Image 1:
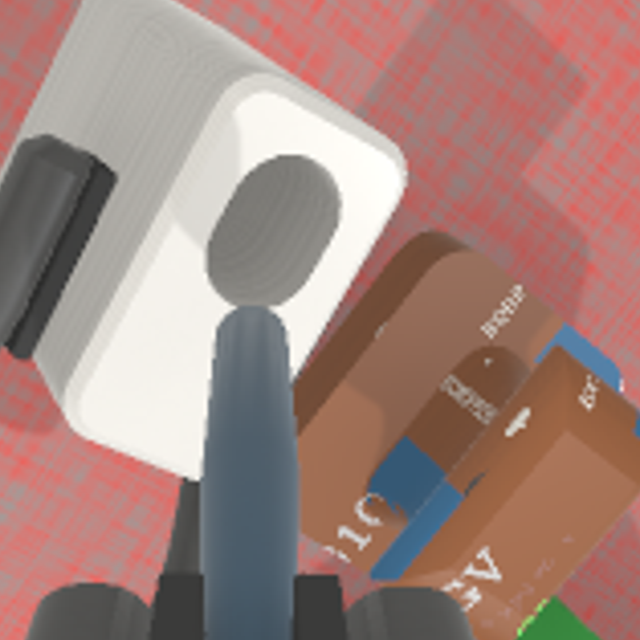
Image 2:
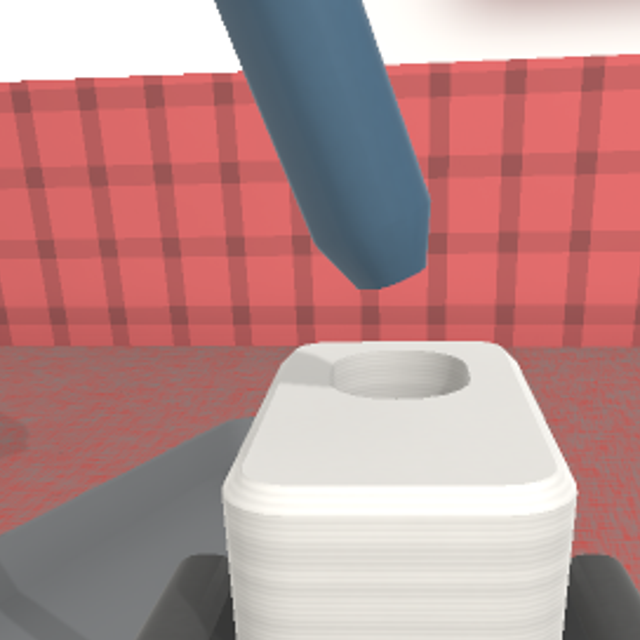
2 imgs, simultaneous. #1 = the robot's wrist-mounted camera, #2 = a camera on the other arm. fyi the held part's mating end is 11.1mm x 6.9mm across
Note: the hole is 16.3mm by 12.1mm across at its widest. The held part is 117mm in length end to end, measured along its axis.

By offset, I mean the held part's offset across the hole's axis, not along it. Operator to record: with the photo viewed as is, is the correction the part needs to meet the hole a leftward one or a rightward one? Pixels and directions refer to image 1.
Rightward

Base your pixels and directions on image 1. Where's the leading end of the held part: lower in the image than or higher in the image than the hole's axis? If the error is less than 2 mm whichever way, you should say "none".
Lower

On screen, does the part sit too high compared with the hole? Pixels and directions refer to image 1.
No

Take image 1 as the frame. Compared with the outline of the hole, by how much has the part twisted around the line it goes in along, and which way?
Anticlockwise, 29°.

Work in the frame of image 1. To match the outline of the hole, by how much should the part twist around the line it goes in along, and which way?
Clockwise, 29°.

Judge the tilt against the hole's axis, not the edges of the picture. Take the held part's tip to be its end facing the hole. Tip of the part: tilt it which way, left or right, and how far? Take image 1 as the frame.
19° to the left

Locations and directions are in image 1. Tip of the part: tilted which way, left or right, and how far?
19° to the right

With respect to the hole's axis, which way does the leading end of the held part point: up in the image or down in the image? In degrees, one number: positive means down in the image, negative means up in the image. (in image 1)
9

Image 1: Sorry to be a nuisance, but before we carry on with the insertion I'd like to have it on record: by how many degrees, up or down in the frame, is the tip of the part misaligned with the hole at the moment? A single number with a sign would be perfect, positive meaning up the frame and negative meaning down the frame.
-9°
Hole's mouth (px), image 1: [273, 234]
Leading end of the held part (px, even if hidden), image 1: [251, 353]
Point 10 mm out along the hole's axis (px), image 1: [309, 268]
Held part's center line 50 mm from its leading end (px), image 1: [249, 538]
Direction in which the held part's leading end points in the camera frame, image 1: [0.06, -0.39, 0.92]
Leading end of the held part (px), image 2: [391, 277]
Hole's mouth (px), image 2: [399, 372]
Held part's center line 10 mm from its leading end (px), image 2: [336, 134]
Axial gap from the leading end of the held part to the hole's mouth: 9.5 mm
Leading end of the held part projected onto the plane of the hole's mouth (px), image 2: [391, 405]
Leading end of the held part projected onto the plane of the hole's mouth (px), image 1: [220, 317]
